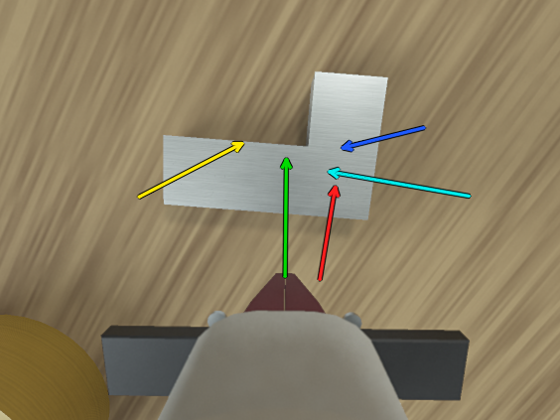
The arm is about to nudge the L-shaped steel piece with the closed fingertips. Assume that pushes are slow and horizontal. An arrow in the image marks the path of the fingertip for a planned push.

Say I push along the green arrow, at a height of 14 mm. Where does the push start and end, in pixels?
From (285, 276) to (286, 159)

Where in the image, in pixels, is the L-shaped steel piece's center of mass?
(286, 163)

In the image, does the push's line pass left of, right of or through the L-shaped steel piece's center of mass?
Through it

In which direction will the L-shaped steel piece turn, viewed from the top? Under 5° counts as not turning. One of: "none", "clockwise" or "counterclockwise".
none
